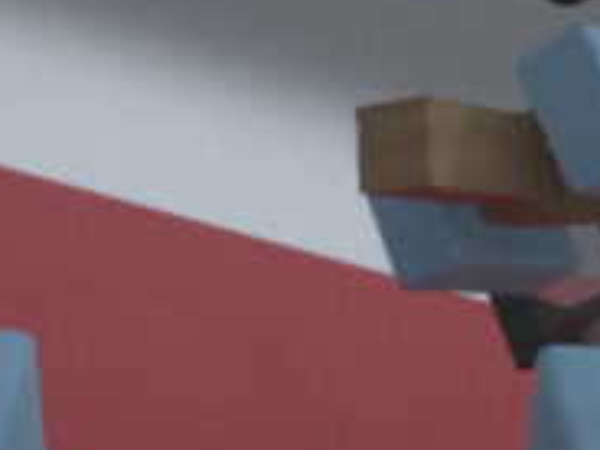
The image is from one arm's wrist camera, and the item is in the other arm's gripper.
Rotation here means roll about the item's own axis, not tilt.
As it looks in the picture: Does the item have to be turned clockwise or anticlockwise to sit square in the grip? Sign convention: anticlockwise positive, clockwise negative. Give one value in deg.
22

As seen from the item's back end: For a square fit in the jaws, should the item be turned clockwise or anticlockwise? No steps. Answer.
Clockwise

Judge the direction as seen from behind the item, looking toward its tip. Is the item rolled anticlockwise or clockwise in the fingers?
Anticlockwise
